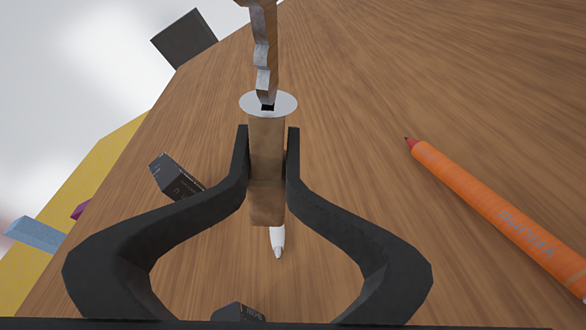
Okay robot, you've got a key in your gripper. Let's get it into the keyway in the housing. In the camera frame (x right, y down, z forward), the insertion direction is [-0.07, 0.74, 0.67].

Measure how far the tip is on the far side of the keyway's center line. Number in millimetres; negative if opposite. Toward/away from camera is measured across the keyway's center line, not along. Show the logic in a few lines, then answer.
Tip at (268, 101), keyway at (268, 102)
Gap along the axis ≈ 2.2 mm
Pushed straight in, it lands at (268, 110)
Its miss has a component of 8.4 px to the near side
Scale that way ≈ 2.17 px/mm
Offset = 8.4 / 2.17 = 3.9 mm
Answer: -3.9
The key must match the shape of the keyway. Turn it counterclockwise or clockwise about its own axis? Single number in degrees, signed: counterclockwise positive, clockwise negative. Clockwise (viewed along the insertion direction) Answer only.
+14
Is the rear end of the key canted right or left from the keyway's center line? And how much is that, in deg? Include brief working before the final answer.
Tip at (268, 101)
10 mm back along its center line: (265, 54)
If it were straight, that would be at (268, 54)
The difference has a component of 2.7 px left
At about 5.22 px/mm, that's 2.7 / 5.22 = 0.5 mm
Its rear end leans asin(0.5 / 10) = 3° that way, so its tip points right
Answer: 3 degrees left
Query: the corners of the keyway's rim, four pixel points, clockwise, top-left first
(263, 93), (275, 94), (273, 111), (260, 110)
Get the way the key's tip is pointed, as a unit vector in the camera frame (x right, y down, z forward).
[-0.02, 0.73, 0.68]
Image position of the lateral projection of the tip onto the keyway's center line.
(268, 93)
